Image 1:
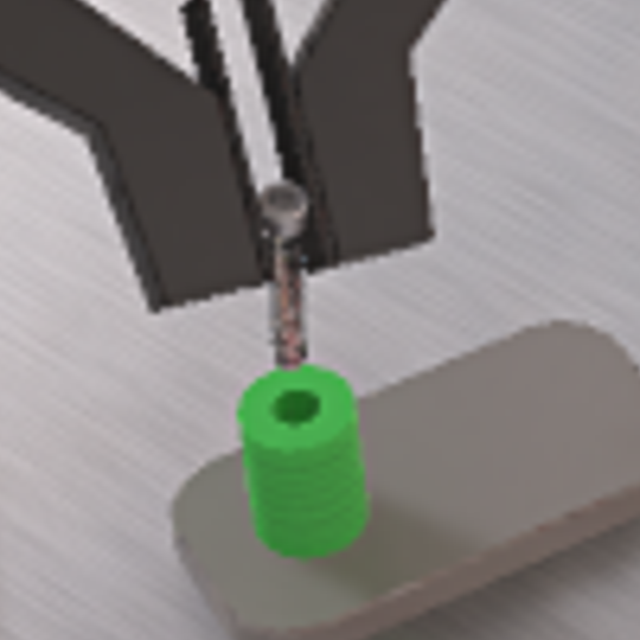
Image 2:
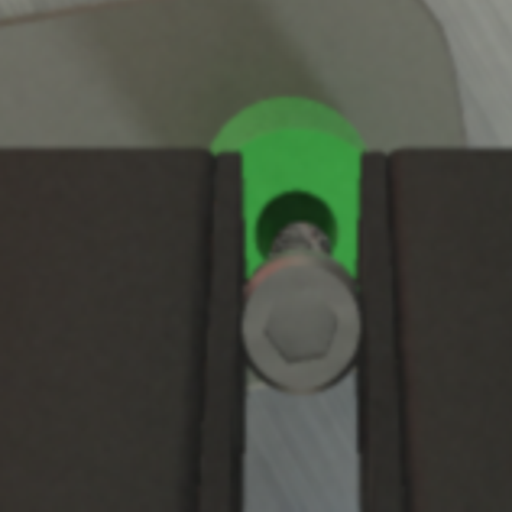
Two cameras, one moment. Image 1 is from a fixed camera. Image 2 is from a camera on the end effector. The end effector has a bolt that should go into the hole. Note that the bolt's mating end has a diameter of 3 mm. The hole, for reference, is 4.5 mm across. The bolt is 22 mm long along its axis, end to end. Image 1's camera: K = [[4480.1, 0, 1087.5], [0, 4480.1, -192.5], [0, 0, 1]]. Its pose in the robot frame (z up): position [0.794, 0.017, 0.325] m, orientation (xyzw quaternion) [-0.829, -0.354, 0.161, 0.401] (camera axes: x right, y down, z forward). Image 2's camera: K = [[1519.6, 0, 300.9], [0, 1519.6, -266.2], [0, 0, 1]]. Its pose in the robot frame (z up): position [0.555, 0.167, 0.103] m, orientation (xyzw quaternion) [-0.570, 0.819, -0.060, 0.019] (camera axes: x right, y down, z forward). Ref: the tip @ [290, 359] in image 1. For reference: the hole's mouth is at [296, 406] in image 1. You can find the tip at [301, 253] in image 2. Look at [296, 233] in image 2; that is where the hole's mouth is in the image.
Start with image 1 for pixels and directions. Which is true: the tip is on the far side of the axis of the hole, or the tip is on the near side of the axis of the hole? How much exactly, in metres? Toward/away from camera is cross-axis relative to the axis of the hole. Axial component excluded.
0.000 m
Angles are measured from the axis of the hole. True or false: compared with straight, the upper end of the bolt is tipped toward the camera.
True
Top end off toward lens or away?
toward
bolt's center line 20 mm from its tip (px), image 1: [283, 215]
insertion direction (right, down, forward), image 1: [-0.02, 0.78, 0.63]
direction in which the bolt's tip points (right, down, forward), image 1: [-0.09, 0.73, 0.68]
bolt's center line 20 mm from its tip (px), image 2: [301, 316]
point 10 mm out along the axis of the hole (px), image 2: [303, 277]
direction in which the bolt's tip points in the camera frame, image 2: [0.00, 0.22, 0.98]
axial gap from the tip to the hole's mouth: 0.007 m
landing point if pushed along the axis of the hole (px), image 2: [296, 226]
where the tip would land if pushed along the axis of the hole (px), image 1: [297, 409]
